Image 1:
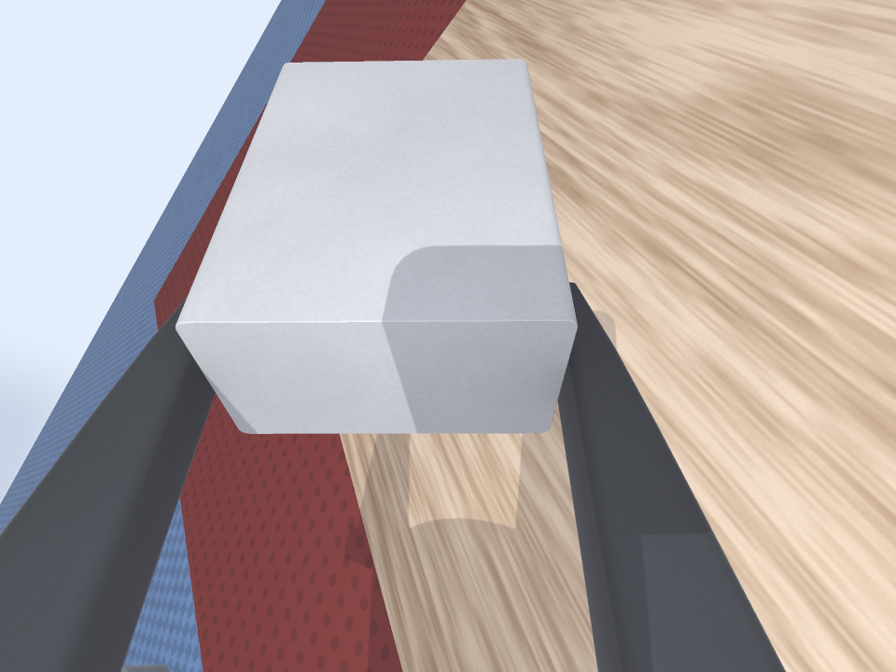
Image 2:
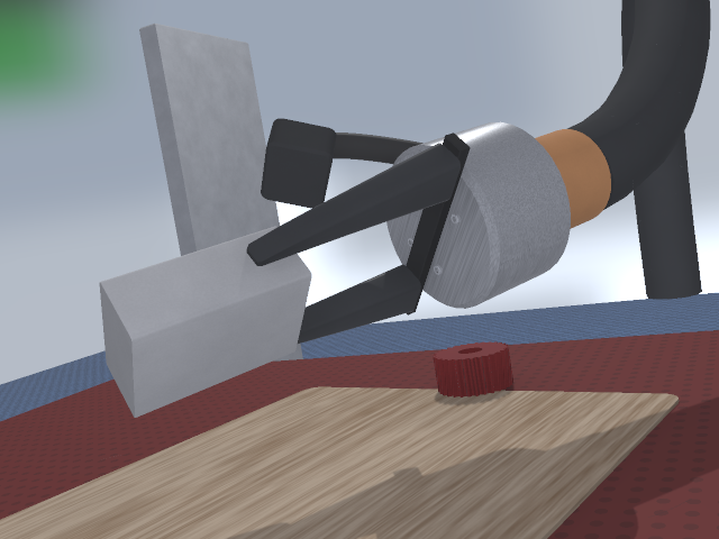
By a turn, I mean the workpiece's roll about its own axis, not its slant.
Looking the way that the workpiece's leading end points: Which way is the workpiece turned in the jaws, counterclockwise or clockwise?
counterclockwise
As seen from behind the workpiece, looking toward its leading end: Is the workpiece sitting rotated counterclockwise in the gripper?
yes
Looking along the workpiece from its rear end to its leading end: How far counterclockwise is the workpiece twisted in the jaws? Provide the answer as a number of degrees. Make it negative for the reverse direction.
2
